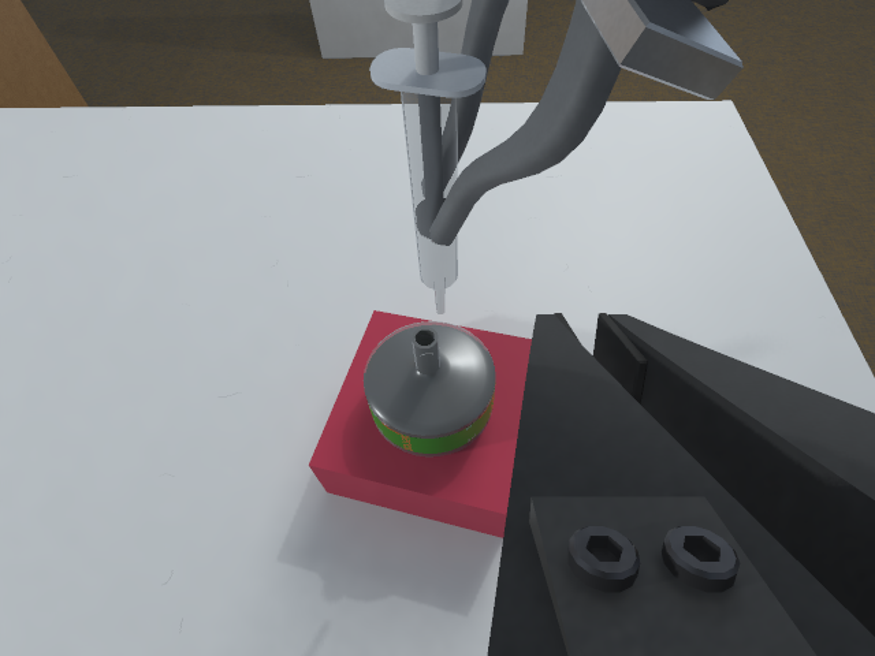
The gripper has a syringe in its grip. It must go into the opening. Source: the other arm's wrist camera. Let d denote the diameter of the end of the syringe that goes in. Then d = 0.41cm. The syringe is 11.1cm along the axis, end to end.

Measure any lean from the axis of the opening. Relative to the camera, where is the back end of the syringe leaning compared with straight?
Toward the camera
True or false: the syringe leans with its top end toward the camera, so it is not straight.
True
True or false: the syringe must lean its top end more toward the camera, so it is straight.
False
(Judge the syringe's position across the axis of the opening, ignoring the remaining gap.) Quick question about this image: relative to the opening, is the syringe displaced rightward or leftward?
It's displaced rightward.
